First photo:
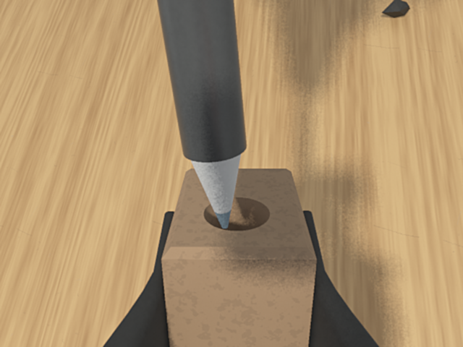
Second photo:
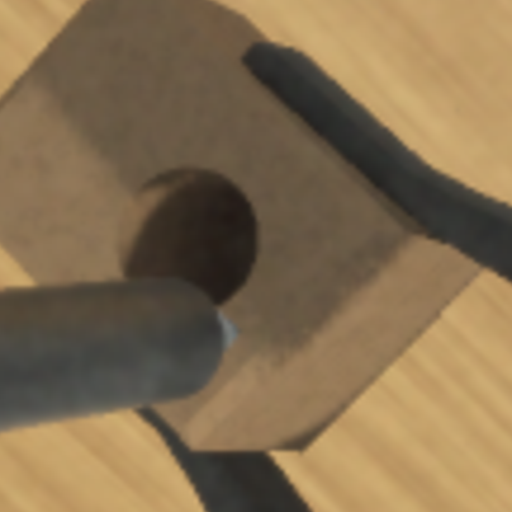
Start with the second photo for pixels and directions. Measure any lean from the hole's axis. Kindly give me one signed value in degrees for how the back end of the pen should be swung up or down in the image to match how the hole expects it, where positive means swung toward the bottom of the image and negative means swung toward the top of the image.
-6°
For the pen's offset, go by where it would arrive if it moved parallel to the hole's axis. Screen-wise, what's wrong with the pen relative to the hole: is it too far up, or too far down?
It's too far down on the screen.
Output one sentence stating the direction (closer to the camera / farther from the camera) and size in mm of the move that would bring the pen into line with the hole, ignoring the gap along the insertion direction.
Move it 6.8 mm farther from the camera.
